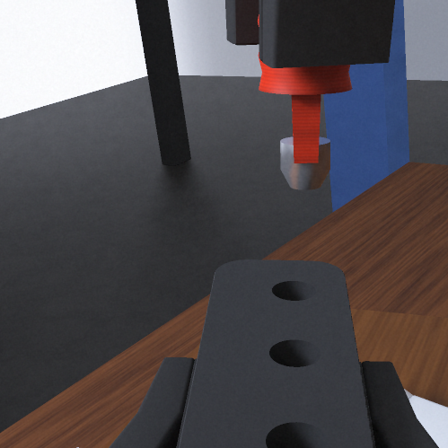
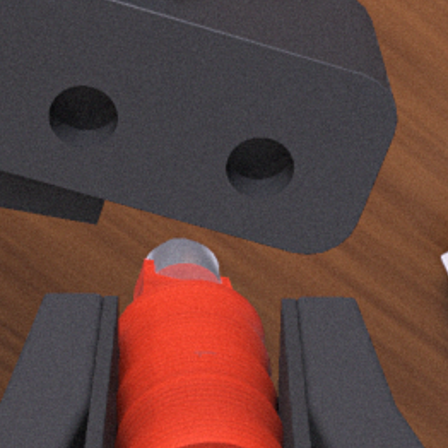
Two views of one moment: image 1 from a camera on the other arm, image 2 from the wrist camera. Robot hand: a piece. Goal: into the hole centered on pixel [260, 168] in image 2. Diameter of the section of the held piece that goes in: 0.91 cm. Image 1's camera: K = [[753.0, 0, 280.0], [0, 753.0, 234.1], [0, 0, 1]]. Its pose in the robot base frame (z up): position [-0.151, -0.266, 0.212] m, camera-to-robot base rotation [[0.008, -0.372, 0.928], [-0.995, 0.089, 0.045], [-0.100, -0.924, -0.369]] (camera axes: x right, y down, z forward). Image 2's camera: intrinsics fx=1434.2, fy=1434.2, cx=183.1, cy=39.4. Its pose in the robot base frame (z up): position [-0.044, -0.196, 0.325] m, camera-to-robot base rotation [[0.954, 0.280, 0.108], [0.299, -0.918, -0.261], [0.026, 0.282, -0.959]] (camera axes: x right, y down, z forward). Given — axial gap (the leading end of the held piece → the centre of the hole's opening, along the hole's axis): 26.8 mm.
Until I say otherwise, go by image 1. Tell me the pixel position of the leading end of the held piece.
(305, 186)
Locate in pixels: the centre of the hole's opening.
(293, 290)
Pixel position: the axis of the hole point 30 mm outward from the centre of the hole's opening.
(297, 153)
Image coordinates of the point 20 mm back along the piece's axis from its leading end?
(305, 76)
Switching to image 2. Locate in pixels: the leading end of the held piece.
(178, 259)
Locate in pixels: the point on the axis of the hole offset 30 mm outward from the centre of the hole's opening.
(268, 287)
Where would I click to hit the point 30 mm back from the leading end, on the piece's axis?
(196, 415)
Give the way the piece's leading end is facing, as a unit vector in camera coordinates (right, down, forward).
[-0.06, -0.38, 0.92]
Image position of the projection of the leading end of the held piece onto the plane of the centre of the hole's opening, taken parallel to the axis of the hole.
(182, 155)
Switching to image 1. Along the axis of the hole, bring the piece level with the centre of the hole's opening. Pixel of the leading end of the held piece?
(301, 314)
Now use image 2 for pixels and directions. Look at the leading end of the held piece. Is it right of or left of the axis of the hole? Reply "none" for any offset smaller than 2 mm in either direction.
Left
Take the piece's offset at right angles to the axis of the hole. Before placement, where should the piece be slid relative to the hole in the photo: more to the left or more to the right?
It should be slid more to the right.
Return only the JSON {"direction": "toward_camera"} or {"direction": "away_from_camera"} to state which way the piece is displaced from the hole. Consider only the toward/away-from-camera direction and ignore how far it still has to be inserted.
{"direction": "toward_camera"}
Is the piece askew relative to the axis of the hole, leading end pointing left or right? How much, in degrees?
Left, 5 deg
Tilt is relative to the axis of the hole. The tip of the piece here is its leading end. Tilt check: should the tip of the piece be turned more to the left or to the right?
right
